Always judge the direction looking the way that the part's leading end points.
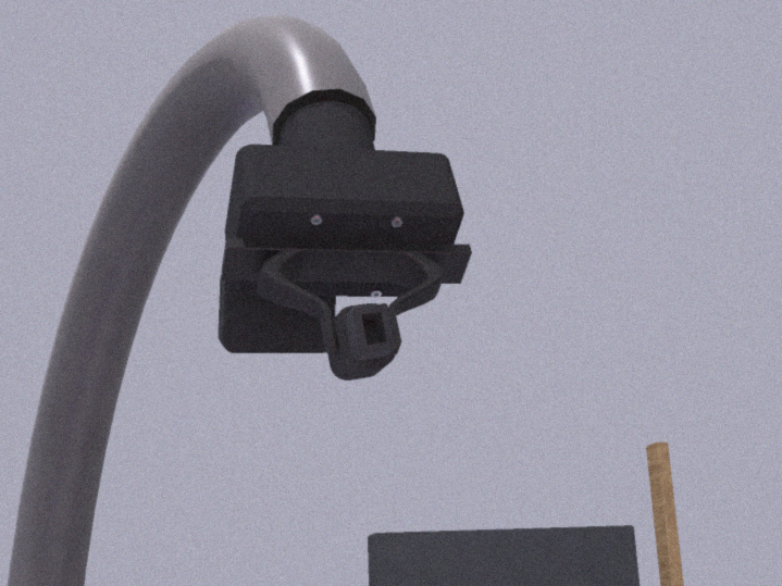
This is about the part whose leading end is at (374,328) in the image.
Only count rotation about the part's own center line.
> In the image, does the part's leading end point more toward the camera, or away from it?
toward
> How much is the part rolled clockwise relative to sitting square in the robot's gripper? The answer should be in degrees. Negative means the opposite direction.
8
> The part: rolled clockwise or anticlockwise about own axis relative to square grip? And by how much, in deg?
clockwise, 8°
